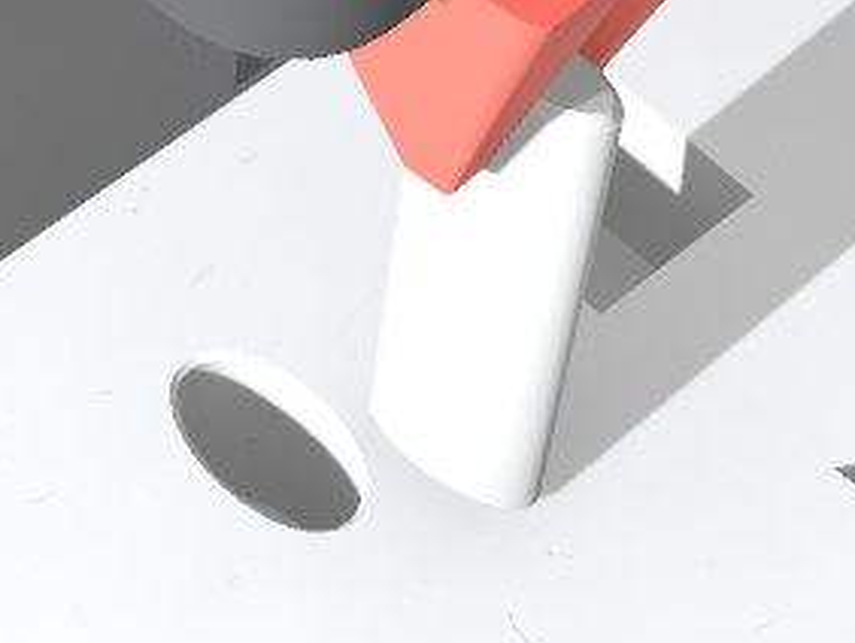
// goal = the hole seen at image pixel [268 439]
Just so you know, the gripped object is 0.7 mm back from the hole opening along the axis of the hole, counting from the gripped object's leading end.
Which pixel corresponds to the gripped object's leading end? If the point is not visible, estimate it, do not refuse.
(452, 448)
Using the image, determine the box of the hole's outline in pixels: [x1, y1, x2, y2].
[176, 357, 361, 525]
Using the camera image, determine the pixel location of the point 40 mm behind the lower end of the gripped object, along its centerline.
(499, 202)
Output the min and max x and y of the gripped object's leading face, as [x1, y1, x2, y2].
[377, 392, 527, 506]
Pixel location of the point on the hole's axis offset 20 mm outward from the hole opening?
(264, 334)
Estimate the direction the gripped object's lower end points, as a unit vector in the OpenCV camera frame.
[-0.10, 0.70, 0.71]
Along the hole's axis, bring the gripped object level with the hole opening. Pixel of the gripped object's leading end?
(452, 452)
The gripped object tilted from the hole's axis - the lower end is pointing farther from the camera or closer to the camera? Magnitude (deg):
Closer, 5°
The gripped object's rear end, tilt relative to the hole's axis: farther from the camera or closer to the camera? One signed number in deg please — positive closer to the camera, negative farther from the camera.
-5
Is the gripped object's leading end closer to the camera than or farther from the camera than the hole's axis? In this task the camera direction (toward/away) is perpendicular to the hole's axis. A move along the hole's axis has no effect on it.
Closer
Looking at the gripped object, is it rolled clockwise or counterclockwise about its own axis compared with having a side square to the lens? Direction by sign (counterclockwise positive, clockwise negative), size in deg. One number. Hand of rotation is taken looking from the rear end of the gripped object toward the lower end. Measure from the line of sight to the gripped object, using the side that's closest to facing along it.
-31
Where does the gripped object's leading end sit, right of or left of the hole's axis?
Right
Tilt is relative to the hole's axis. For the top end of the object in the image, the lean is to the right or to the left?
right
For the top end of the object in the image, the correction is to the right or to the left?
left
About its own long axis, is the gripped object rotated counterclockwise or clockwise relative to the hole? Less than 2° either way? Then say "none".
Counterclockwise
